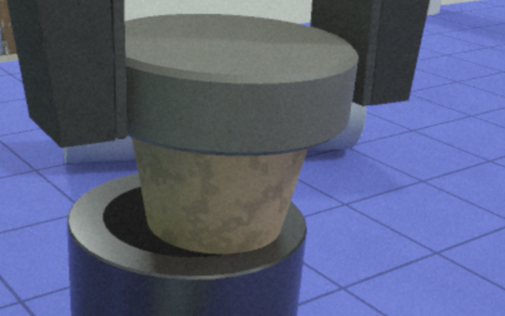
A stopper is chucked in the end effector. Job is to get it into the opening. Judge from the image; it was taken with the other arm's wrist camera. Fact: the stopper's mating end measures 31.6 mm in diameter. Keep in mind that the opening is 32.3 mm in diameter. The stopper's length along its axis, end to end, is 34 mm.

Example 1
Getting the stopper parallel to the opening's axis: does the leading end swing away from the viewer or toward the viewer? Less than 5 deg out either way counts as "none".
none
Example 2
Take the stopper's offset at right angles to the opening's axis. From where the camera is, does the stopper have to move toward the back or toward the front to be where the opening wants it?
back
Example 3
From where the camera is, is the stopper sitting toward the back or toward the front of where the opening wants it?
front
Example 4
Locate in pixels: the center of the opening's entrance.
[187, 215]
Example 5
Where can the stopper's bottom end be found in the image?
[214, 221]
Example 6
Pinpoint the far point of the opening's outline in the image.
[190, 181]
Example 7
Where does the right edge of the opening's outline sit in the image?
[271, 219]
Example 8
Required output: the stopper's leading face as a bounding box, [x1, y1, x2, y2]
[147, 193, 280, 253]
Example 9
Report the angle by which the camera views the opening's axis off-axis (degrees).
64
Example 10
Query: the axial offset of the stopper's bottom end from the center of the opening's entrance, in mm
0.3
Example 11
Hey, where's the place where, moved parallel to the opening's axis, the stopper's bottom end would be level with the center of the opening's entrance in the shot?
[214, 222]
